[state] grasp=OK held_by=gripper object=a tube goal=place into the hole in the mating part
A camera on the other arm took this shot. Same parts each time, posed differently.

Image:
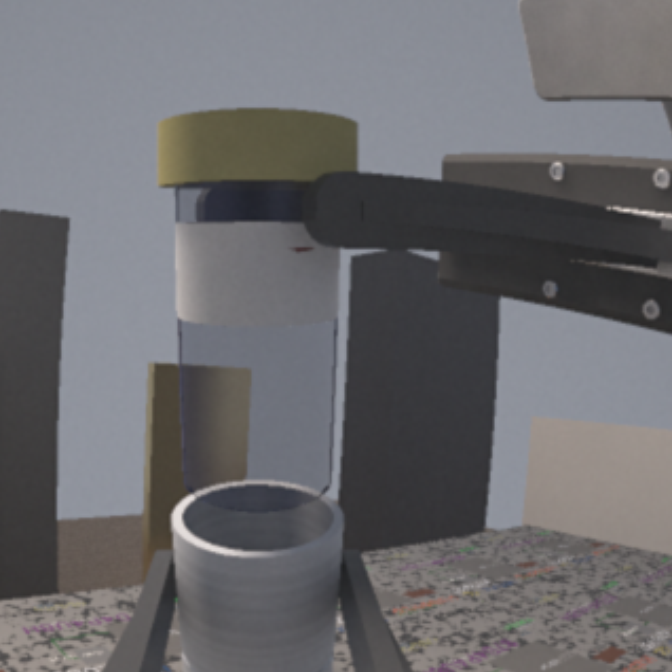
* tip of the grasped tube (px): x=257, y=483
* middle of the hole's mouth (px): x=257, y=514

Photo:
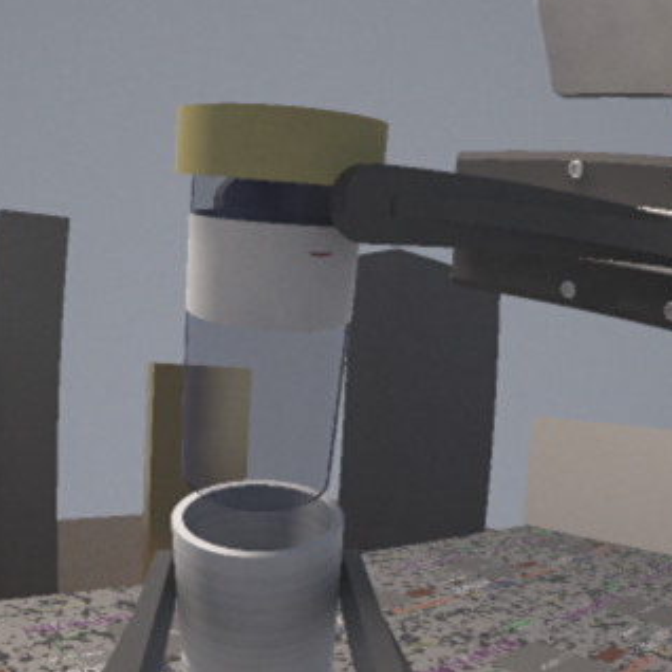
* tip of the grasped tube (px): x=255, y=477
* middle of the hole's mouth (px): x=257, y=514
